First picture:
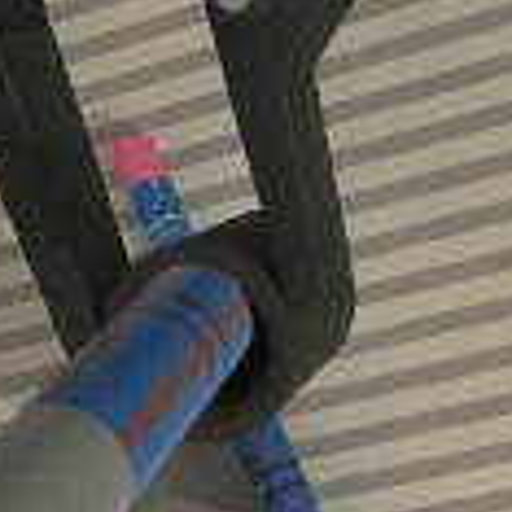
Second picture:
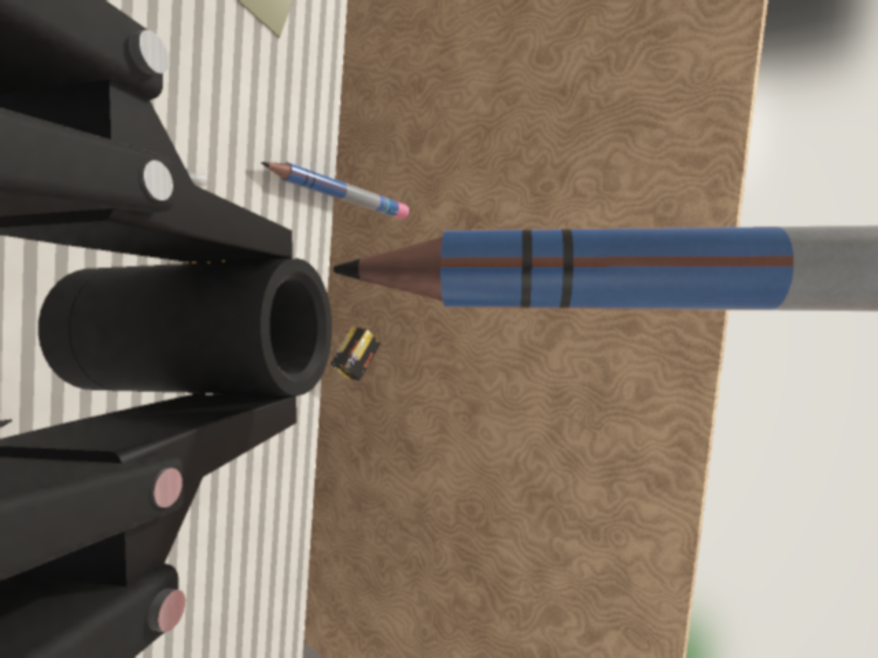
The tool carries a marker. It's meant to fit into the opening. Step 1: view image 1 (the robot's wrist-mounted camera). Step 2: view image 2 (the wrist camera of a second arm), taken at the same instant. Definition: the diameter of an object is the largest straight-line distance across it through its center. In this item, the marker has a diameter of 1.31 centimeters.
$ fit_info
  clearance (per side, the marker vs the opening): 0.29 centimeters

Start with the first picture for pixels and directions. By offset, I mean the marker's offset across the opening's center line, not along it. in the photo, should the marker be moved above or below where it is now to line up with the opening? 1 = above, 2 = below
2
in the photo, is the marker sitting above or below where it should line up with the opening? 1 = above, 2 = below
1
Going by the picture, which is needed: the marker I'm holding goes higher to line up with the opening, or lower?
lower
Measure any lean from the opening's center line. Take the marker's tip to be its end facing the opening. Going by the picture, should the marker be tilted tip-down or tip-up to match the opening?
tip-down
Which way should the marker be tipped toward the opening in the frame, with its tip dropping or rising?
dropping
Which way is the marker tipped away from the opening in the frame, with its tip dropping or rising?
rising
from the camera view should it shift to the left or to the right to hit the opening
to the left
